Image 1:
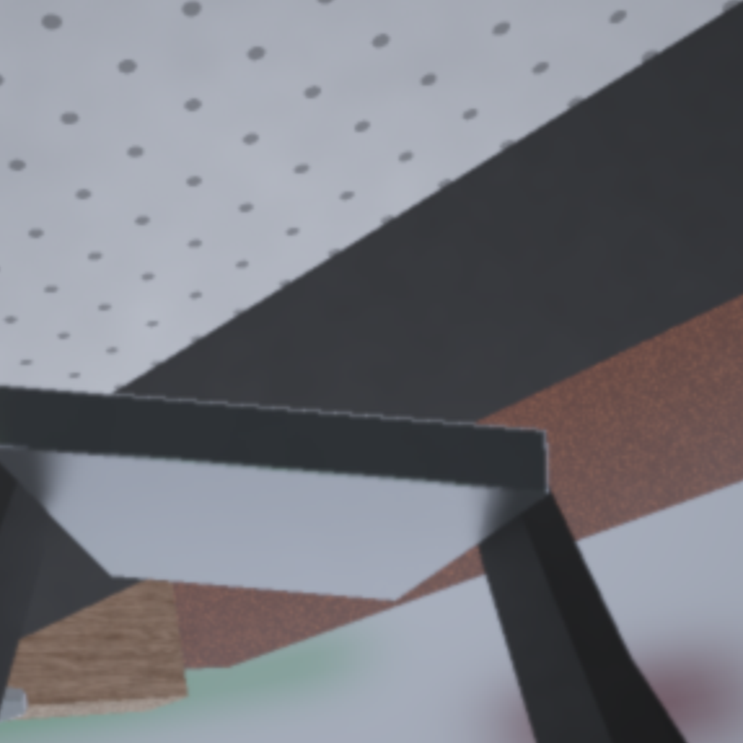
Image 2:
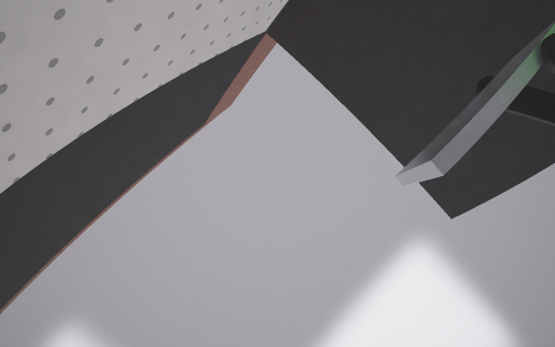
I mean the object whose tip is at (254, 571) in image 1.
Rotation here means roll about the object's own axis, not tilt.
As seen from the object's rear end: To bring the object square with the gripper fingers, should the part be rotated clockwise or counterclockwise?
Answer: Counterclockwise
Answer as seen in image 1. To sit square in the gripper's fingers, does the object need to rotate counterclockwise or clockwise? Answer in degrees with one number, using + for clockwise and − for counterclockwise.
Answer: -5
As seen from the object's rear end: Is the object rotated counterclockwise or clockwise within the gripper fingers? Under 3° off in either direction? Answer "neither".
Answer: Clockwise
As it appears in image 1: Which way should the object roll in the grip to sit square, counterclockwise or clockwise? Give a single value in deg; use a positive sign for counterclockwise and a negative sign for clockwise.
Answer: 5
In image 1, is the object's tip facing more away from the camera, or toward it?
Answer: Away
